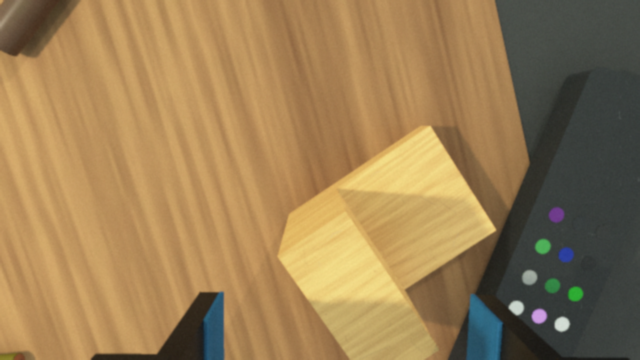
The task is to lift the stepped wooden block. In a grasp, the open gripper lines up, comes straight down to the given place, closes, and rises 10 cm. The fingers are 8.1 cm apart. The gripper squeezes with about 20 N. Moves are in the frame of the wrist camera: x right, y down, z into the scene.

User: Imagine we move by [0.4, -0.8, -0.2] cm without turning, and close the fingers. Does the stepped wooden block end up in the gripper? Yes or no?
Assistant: No

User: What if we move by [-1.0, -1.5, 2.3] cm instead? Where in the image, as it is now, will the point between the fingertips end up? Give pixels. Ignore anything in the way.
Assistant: [317, 268]

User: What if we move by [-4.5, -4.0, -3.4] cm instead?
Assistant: [178, 213]

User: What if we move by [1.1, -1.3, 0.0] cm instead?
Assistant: [380, 286]

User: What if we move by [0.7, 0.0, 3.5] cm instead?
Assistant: [359, 298]
